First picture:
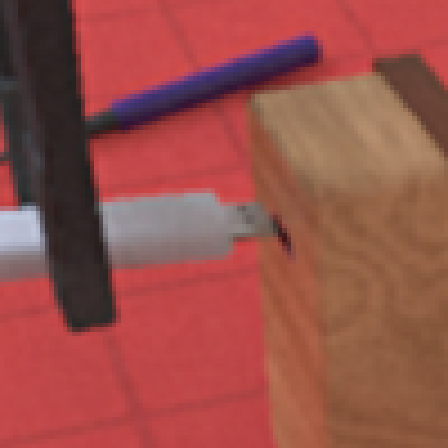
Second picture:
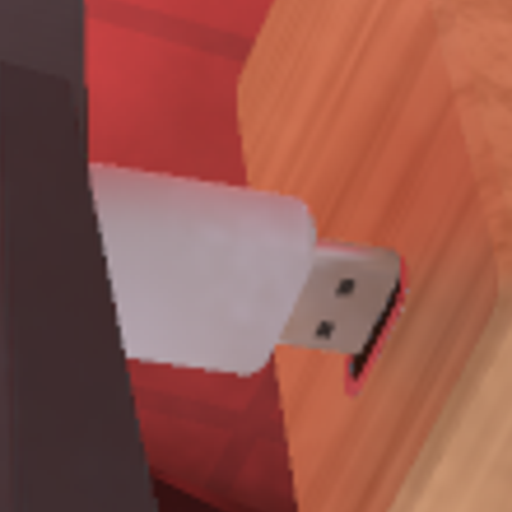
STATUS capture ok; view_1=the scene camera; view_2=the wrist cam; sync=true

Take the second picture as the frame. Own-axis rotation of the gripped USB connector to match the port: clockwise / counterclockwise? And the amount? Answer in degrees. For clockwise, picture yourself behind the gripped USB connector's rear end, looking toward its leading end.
0°

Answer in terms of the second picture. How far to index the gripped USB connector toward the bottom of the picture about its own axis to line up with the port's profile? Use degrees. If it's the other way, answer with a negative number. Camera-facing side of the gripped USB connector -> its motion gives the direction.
0

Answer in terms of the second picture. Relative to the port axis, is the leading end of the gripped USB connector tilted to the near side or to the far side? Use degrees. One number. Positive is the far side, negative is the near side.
5

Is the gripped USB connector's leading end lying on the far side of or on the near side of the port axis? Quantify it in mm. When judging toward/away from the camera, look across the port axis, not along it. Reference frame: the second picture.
2.9 mm to the near side

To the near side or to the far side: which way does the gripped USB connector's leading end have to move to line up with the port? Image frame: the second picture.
Far side

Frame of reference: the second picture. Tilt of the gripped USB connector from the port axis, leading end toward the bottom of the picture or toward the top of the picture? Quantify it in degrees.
4° up
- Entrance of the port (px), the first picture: x=283, y=235
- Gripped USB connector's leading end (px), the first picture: x=268, y=219
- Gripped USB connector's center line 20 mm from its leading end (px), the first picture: x=129, y=233
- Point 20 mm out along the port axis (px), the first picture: x=145, y=264
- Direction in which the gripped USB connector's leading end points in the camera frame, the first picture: [0.92, -0.13, 0.36]
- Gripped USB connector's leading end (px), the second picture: x=377, y=303
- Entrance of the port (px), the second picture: x=375, y=327
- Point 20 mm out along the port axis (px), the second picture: x=86, y=260
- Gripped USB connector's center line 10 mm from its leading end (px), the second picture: x=235, y=281
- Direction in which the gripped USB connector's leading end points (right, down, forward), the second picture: [0.91, 0.19, 0.37]
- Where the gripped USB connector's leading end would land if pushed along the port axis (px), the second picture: x=395, y=307
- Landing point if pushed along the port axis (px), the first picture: x=276, y=217

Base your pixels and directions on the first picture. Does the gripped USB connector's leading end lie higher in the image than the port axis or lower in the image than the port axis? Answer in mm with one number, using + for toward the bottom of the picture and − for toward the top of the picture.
-2.7

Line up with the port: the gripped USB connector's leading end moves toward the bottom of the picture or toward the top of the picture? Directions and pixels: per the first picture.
Down
